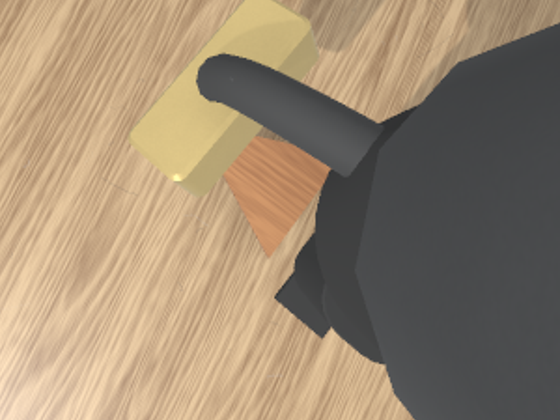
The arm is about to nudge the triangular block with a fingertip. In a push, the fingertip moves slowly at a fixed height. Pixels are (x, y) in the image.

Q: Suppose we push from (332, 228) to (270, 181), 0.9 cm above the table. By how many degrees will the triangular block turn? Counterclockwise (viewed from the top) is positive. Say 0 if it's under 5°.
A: 0

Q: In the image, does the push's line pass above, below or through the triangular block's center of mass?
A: Through it

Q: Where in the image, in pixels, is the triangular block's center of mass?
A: (266, 178)

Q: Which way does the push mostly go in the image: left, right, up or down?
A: left
